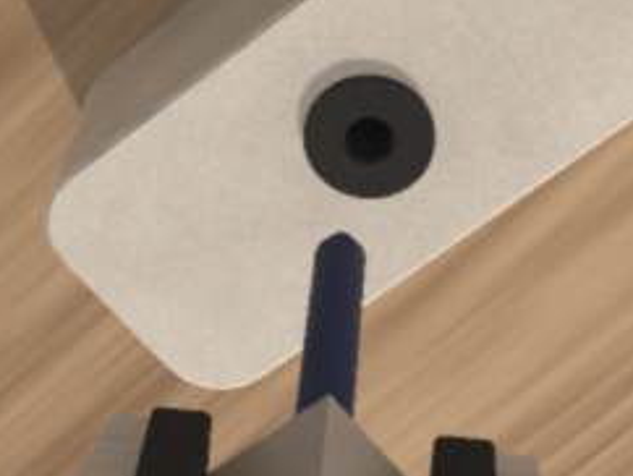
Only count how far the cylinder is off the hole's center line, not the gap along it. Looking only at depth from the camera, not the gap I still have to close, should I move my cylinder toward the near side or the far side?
Toward the far side.
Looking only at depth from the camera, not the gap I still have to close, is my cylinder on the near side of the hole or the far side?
It's on the near side.
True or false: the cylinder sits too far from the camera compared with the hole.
False
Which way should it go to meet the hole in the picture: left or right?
Right
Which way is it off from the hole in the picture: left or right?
Left
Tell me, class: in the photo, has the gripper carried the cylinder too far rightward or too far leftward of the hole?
It has carried it too far leftward.
